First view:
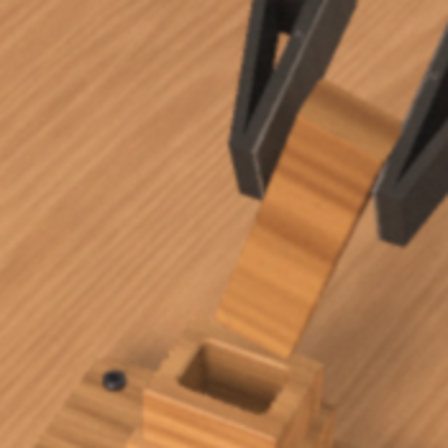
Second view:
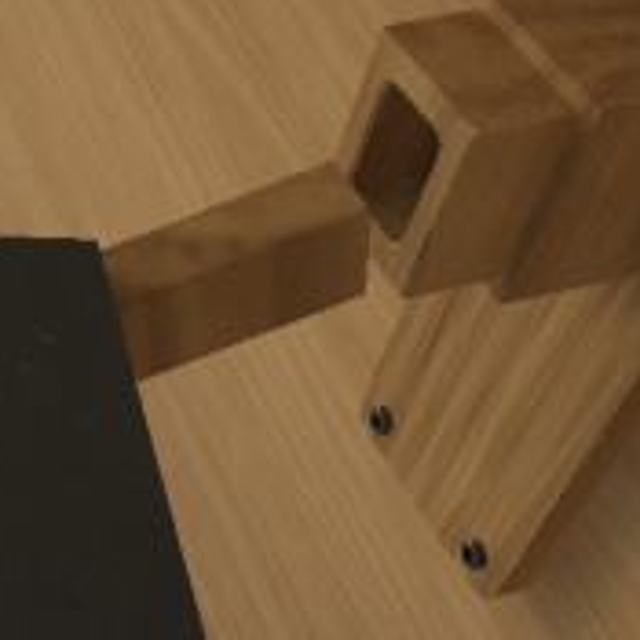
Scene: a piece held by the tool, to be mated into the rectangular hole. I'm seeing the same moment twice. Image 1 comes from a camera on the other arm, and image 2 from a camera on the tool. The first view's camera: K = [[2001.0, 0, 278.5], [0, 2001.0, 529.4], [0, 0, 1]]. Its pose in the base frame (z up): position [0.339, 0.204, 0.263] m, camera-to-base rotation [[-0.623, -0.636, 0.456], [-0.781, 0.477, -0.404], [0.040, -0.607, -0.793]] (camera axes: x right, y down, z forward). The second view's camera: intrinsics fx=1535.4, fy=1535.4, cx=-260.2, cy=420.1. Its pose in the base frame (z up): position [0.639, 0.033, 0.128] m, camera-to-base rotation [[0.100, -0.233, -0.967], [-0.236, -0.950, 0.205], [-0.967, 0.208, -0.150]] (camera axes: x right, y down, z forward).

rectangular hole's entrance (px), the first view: (233, 376)
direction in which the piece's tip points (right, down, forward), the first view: [-0.27, 0.50, 0.82]
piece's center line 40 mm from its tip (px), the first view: (339, 148)
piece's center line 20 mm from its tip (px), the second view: (162, 300)
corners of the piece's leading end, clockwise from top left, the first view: (235, 283), (309, 324), (288, 361), (212, 319)
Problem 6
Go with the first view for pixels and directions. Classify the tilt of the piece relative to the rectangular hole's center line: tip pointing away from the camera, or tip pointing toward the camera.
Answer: away
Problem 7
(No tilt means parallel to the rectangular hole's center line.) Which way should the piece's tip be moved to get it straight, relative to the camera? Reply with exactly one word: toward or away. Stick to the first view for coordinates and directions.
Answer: toward
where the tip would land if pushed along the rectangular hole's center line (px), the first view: (259, 355)
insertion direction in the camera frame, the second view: [0.97, -0.21, 0.15]
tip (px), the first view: (261, 322)
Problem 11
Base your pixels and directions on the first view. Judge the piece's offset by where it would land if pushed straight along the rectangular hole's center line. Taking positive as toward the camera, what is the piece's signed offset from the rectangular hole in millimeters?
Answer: -5 mm
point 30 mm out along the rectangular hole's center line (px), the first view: (238, 234)
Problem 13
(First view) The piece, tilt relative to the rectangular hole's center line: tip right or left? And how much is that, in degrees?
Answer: left, 13.5°
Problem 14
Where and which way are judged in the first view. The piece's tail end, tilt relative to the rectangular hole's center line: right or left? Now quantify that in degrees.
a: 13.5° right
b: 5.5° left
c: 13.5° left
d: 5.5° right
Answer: a
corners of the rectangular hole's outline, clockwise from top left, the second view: (387, 78), (440, 141), (393, 250), (345, 188)
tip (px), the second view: (347, 228)
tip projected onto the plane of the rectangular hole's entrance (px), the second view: (413, 214)
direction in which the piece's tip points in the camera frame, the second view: [0.93, -0.36, -0.05]
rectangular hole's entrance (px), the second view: (390, 166)
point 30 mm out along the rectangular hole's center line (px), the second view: (121, 220)
